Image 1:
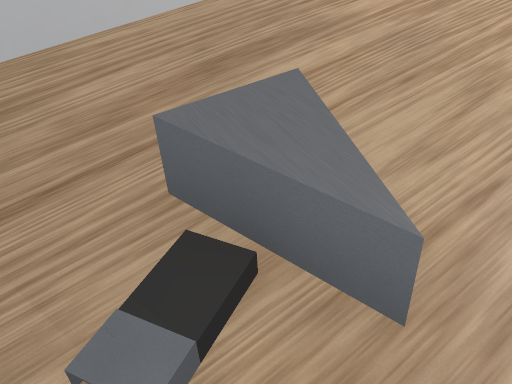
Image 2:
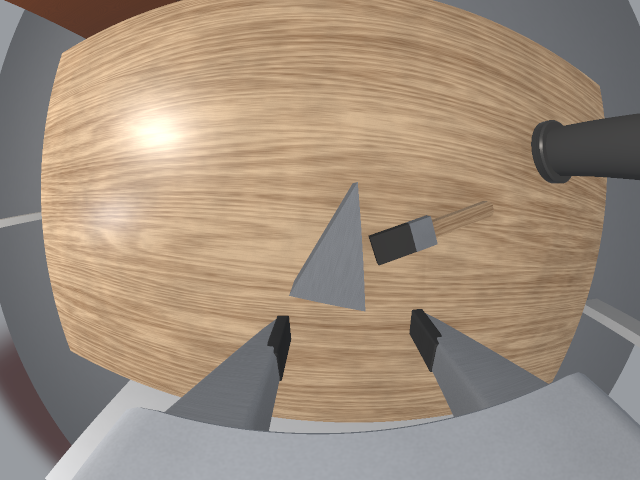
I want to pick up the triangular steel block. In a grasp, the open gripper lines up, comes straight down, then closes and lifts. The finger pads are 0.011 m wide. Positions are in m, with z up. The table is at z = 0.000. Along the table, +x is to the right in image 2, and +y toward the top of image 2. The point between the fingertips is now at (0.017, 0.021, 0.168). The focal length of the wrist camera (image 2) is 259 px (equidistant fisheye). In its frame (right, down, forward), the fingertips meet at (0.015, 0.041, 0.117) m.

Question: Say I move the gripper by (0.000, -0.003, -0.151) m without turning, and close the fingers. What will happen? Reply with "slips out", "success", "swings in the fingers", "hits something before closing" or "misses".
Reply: hits something before closing
